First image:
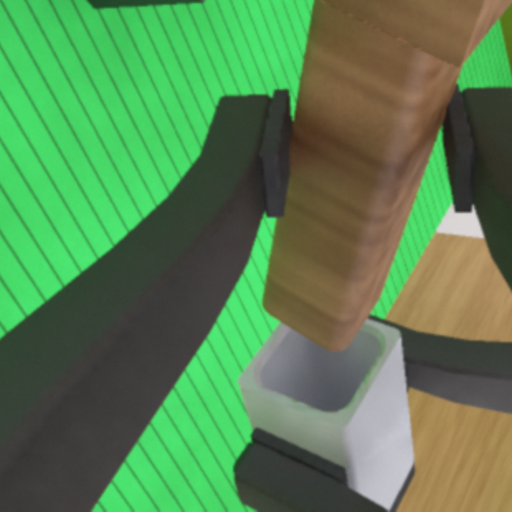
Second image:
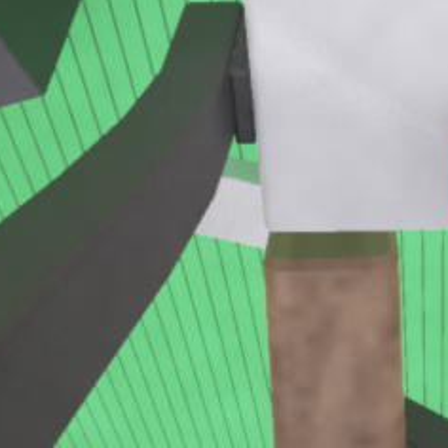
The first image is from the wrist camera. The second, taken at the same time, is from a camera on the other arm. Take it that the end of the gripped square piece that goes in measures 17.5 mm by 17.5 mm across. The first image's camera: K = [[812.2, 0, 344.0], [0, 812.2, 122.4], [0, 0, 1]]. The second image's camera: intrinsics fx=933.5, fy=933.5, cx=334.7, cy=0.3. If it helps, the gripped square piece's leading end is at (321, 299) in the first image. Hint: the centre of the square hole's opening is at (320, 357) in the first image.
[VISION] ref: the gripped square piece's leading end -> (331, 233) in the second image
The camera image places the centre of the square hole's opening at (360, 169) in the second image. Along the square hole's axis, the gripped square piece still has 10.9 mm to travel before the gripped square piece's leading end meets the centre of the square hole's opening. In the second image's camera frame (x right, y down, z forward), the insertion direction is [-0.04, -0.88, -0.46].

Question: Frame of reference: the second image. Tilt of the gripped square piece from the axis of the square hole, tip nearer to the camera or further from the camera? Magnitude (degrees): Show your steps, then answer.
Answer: Tip at (331, 233)
20 mm back along its center line: (337, 371)
If it were straight, that would be at (337, 340)
The difference has a component of 36.3 px nearer to the camera
At about 5.7 px/mm, that's 36.3 / 5.7 = 6.4 mm
Its tail end leans asin(6.4 / 20) = 19° that way, so its tip points further from the camera
Answer: Further, 19 deg
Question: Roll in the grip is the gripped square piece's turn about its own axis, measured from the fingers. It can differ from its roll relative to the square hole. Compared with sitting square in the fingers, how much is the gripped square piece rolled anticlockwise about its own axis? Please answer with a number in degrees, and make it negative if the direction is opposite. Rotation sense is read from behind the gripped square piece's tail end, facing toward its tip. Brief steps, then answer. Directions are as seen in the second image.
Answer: Across its tip, its midline runs from (274, 235) to (388, 231)
Square in the fingers, that would run from (284, 223) to (382, 243)
So it's rolled about 29° clockwise
Answer: -29
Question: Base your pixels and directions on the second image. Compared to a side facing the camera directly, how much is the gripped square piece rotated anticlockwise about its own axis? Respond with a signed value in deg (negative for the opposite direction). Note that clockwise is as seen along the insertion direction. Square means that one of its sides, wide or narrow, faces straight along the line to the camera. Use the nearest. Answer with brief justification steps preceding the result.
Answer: Across its tip, its midline runs from (274, 235) to (388, 231)
Square to the camera, that would run from (274, 236) to (388, 230)
So it's rolled about 2° anticlockwise
Answer: +2
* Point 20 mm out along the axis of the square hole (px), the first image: (305, 280)
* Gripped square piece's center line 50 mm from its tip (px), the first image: (375, 98)
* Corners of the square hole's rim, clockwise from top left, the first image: (303, 306), (387, 336), (339, 415), (250, 378)
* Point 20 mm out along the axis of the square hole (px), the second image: (363, 285)
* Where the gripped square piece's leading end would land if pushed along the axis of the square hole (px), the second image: (328, 167)
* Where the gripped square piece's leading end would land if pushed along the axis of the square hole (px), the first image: (329, 339)
